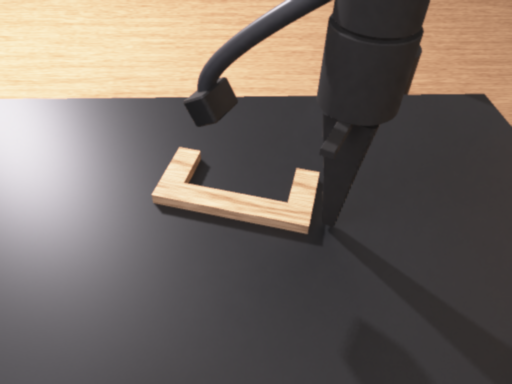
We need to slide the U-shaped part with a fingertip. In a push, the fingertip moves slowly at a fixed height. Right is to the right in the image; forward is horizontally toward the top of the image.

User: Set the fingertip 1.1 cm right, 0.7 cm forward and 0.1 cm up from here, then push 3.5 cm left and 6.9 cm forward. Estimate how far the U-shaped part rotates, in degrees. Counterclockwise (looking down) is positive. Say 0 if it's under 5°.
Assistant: 21
